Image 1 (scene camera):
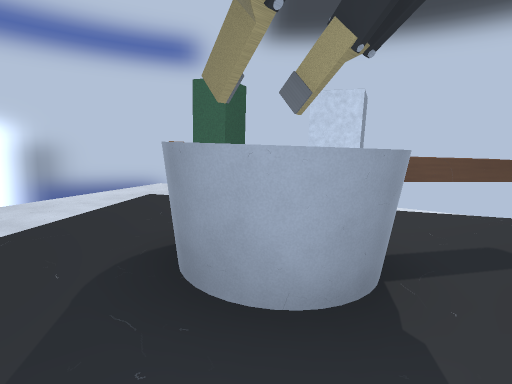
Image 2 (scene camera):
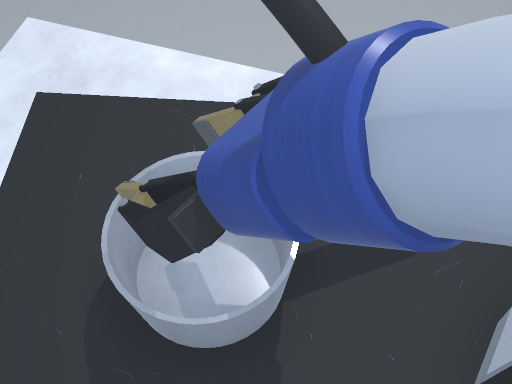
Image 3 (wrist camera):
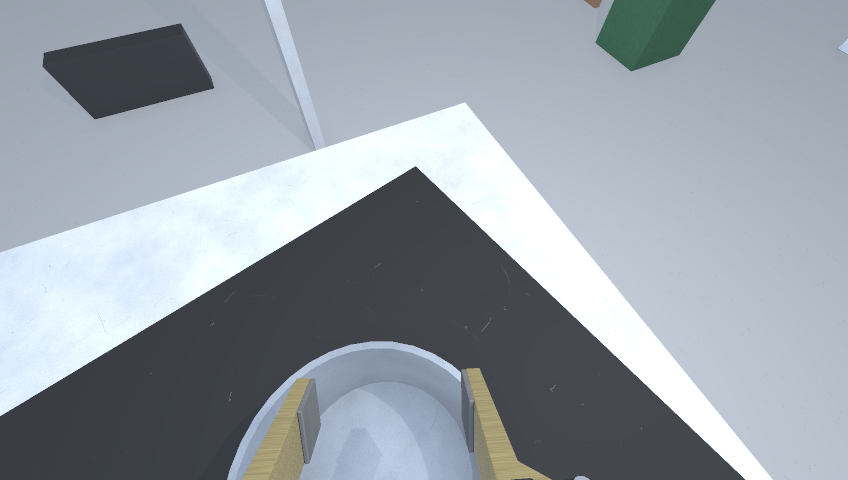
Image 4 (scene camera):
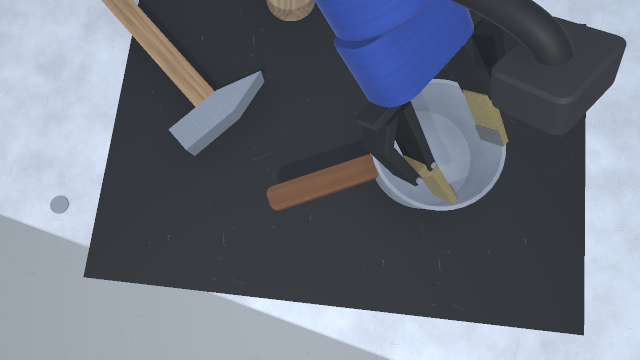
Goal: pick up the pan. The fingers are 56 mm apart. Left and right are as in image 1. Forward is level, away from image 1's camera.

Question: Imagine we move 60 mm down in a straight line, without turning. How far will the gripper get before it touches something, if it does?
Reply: About 32 mm
